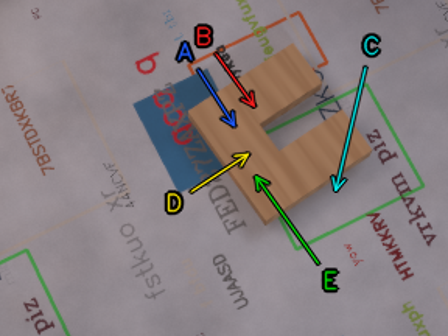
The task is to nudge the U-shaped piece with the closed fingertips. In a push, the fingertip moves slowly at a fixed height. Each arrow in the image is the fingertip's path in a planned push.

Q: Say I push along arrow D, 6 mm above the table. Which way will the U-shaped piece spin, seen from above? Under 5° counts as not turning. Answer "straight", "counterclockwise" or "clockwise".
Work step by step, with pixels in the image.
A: The push goes from (191, 191) to (247, 154).
In the image, it goes mostly right.
The center of mass is at (275, 136).
The push's line passes through the center of mass.
Pushing right, through the center of mass, slides it with almost no turn.
Answer: straight
